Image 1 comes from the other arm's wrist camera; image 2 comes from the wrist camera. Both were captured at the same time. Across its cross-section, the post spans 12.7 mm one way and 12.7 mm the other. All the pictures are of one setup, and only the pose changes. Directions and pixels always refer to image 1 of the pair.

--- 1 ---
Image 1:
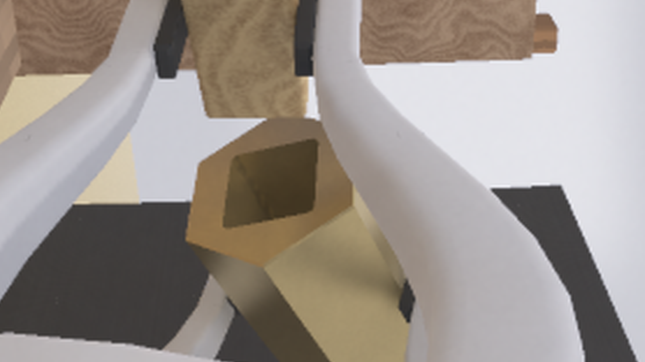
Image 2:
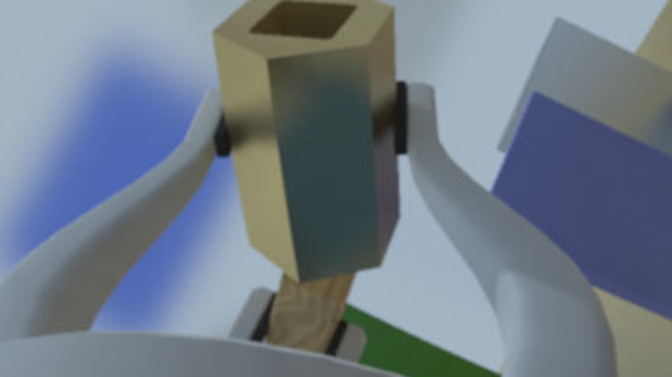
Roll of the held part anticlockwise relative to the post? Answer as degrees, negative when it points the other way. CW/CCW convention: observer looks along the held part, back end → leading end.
0.4
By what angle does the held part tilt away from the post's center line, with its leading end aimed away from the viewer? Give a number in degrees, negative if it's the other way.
9.0
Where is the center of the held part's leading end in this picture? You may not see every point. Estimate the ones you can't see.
(270, 182)
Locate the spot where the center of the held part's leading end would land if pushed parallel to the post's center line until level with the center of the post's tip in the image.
(259, 114)

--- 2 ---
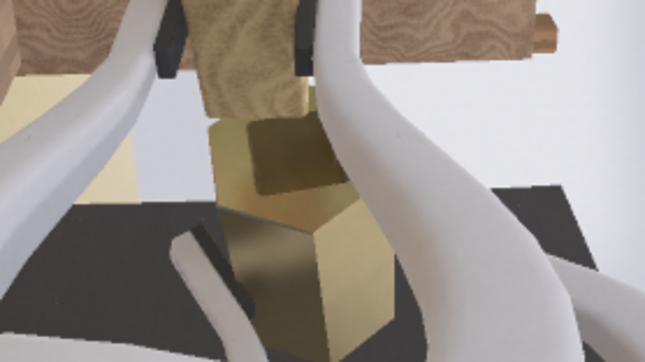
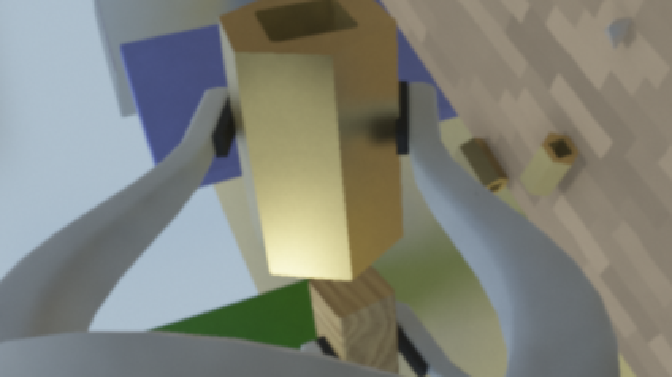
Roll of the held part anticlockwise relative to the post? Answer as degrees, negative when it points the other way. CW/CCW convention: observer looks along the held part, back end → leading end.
-10.5
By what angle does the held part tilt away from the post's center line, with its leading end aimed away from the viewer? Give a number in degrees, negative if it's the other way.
-0.3
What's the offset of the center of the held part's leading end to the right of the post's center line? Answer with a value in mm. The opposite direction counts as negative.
4
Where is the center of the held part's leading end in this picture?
(297, 151)
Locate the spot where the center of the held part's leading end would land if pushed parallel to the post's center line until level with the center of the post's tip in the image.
(288, 77)

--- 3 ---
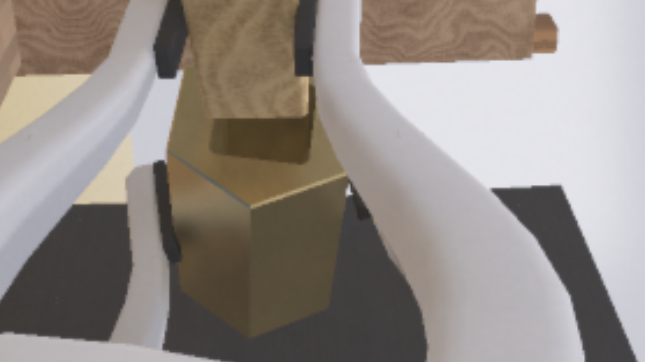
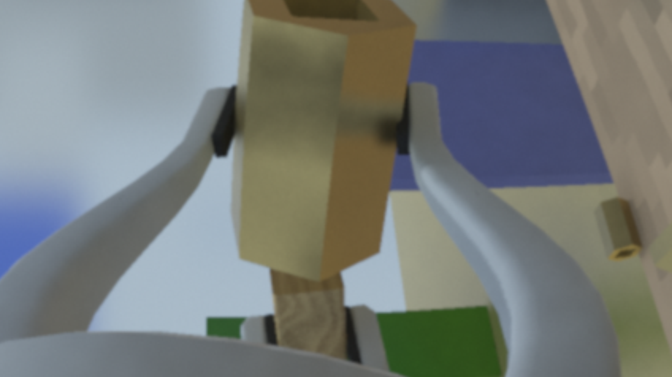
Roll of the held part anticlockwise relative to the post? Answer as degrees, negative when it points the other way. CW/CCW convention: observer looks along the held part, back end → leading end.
4.2
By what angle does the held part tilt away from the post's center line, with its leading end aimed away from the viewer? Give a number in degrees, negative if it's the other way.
-4.3
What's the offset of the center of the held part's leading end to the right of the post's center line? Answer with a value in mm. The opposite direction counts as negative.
0
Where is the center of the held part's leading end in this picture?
(264, 118)
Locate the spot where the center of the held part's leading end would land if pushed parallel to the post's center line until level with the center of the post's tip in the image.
(258, 78)

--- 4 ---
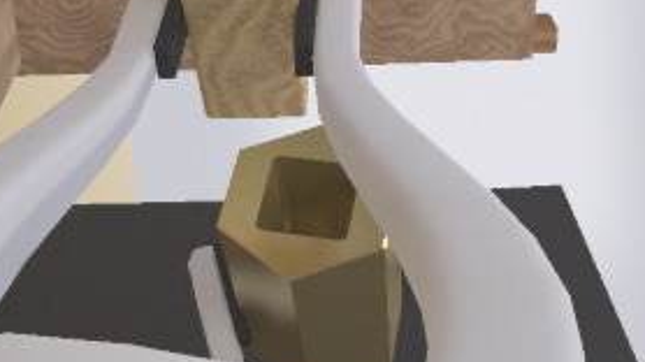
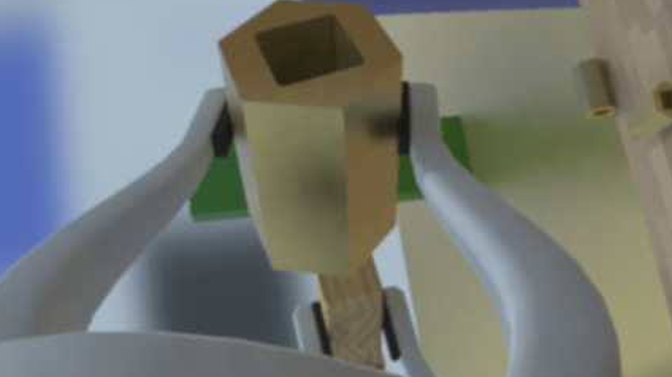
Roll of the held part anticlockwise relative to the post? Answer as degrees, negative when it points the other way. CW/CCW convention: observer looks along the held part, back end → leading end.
9.9
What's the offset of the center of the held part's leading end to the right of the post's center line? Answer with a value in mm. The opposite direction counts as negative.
5
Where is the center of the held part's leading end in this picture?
(309, 196)
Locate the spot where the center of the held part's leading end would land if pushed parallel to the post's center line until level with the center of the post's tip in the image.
(296, 91)
